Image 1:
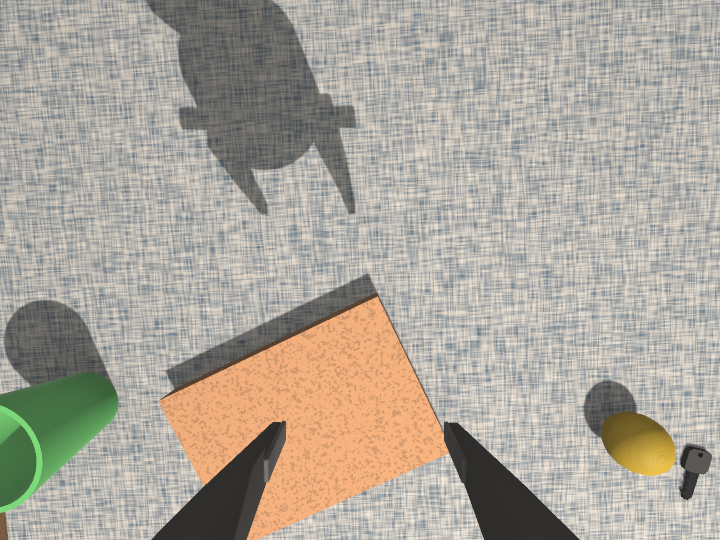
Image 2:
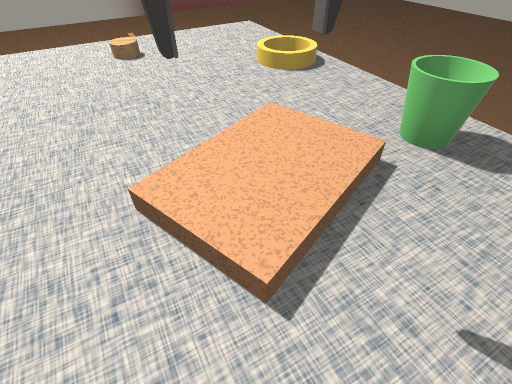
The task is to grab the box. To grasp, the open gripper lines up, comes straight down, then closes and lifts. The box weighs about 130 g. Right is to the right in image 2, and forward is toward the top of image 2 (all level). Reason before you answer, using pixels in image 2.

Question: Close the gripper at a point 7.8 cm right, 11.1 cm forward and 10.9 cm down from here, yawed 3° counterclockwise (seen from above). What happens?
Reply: Open fingertips: (316, 145) and (366, 128)
Their height above the table: 2.5 cm
Way in: clear.
Between the pads: nothing. They close 0.3 cm short of it.
Answer: The fingers miss it, and close on air.
